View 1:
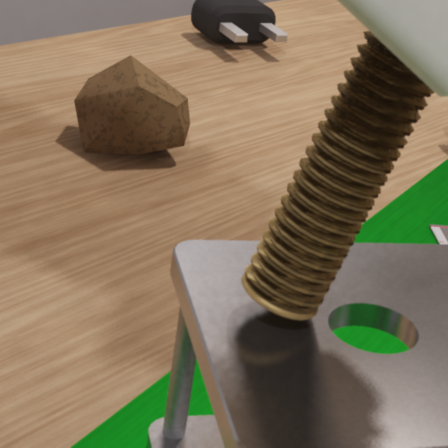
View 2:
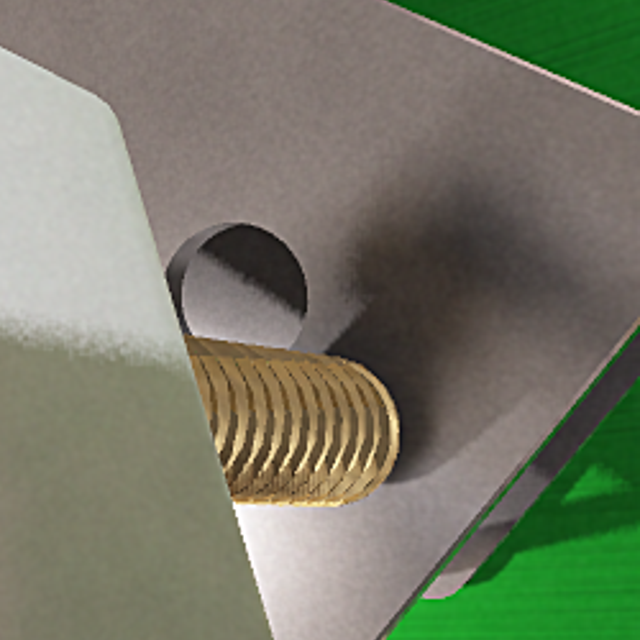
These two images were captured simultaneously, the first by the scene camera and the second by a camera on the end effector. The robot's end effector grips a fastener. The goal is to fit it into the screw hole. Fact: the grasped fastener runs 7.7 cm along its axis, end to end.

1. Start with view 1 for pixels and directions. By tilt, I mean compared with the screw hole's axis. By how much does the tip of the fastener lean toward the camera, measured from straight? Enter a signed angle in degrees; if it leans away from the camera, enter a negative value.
7°
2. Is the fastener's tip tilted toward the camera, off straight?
Yes.
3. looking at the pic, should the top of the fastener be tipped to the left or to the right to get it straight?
left
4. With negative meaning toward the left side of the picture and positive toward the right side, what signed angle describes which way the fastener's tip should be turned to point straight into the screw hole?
+15°
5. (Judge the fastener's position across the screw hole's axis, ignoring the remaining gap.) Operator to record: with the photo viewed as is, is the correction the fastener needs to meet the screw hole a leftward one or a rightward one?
Rightward
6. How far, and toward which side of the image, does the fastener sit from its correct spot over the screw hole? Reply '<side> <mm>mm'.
left 19mm
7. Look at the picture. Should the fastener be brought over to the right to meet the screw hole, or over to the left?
right
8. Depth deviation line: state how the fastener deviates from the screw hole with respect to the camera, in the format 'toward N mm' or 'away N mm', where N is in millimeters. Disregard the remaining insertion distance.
toward 3 mm
